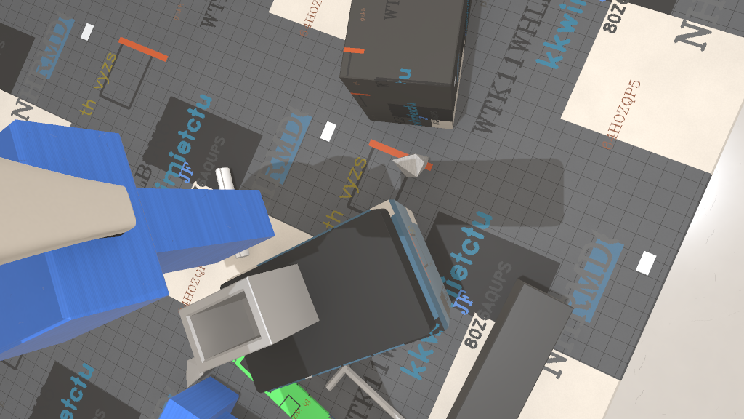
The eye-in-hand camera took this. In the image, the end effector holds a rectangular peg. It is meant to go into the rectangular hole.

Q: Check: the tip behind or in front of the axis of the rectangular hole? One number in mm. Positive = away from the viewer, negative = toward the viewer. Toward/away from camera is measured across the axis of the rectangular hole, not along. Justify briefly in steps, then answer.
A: Tip at (236, 227), rectangular hole at (222, 326)
Gap along the axis ≈ 2.8 mm
Pushed straight in, it lands at (241, 227)
Its miss has a component of 40.1 px toward the viewer
Scale that way ≈ 1.83 px/mm
Offset = 40.1 / 1.83 = 21.9 mm
So: -21.9
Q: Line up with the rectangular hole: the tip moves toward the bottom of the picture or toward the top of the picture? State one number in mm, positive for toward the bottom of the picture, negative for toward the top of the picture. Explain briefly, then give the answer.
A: Tip at (236, 227), rectangular hole at (222, 326)
Gap along the axis ≈ 2.8 mm
Pushed straight in, it lands at (241, 227)
Its miss has a component of 92.0 px toward the top of the picture
Scale that way ≈ 2.35 px/mm
Offset = 92.0 / 2.35 = 39.1 mm
So: 39.1
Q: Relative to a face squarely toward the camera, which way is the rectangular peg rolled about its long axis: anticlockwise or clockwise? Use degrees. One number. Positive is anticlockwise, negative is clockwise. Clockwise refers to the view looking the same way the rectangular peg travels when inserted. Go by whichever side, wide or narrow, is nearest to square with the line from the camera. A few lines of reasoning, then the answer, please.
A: Across its tip, its midline runs from (229, 205) to (244, 250)
Square to the camera, that would run from (234, 203) to (239, 251)
So it's rolled about 16° anticlockwise
So: 16
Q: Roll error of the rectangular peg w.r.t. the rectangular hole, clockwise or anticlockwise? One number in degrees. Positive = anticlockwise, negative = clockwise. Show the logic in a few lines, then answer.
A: Across its tip, its midline runs from (229, 205) to (244, 250)
Matched to the rectangular hole, that would run from (228, 205) to (245, 249)
So it's rolled about 2° clockwise
So: -2
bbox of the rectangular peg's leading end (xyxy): [201, 190, 275, 263]
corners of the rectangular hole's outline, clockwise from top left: (188, 316), (242, 291), (259, 337), (203, 360)
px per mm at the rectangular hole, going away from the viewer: 1.8
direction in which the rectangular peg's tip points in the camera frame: [0.40, -0.03, 0.92]
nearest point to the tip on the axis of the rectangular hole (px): (217, 328)
